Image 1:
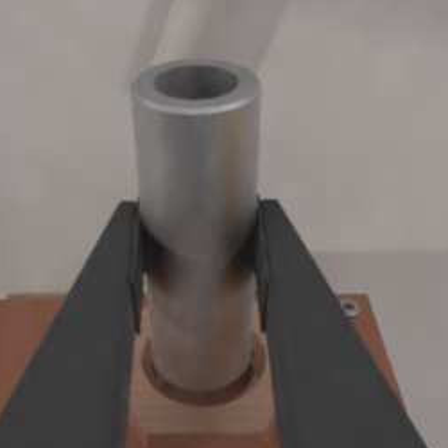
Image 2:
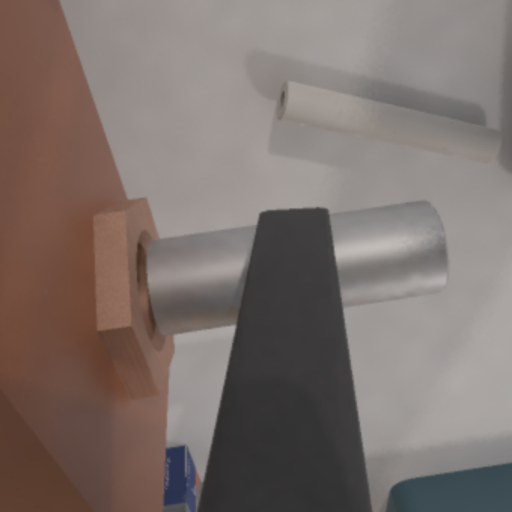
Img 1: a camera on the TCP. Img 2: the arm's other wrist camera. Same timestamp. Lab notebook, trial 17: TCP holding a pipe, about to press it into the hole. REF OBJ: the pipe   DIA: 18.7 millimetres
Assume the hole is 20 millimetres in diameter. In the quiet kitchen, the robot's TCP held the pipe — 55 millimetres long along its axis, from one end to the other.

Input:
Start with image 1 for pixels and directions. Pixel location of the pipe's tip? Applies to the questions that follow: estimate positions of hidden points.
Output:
(201, 350)

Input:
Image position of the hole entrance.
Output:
(203, 355)

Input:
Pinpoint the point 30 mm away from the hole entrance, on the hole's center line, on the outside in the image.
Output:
(202, 229)

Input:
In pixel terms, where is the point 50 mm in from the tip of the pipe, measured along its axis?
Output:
(196, 112)

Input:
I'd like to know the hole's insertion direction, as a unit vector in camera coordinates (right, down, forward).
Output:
[0.01, 0.83, 0.55]

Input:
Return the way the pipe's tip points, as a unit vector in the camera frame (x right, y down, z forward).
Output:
[0.02, 0.83, 0.55]

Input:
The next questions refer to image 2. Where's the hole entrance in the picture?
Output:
(153, 290)

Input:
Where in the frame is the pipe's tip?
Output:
(159, 287)

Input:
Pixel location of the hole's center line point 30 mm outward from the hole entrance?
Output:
(304, 267)

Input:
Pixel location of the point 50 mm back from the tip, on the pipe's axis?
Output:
(409, 249)

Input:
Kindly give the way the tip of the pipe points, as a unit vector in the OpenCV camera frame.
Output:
[-0.99, 0.15, -0.06]

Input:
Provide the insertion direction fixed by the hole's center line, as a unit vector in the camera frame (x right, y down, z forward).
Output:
[-0.99, 0.14, -0.06]

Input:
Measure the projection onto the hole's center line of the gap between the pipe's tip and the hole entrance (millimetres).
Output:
1 mm

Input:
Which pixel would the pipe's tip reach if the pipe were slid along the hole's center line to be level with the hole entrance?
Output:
(152, 288)

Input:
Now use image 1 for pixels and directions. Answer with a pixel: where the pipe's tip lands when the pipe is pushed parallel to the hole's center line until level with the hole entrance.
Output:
(201, 355)

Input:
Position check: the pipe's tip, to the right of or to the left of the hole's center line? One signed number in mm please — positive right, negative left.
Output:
0
